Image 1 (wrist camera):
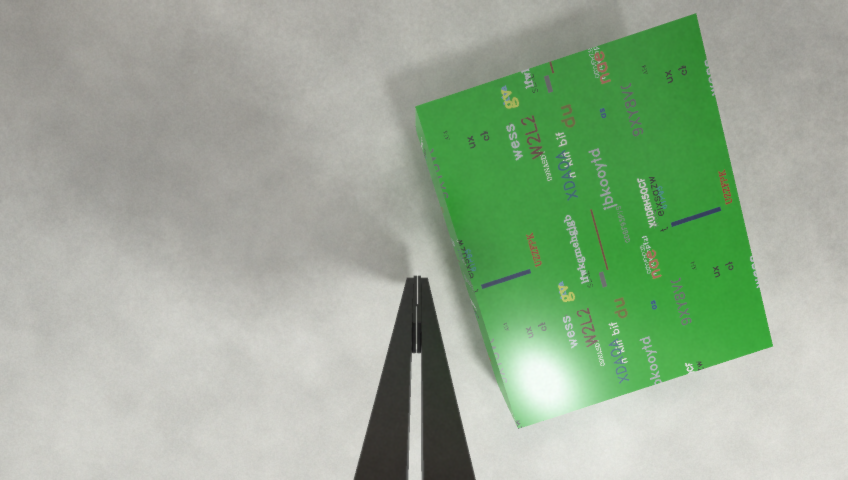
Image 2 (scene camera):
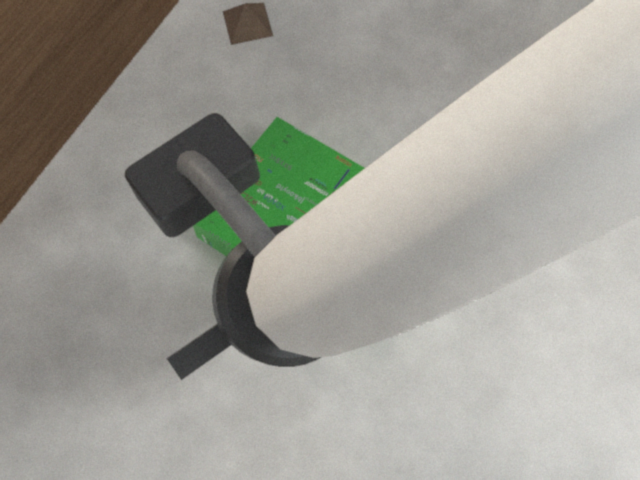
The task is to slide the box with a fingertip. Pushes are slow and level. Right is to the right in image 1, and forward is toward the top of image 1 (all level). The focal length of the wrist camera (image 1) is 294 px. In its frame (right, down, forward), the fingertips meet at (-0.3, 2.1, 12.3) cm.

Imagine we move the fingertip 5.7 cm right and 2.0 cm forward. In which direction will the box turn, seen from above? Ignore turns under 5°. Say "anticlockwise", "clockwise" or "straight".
straight

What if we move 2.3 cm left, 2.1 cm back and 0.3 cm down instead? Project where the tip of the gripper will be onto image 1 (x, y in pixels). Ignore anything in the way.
(364, 336)
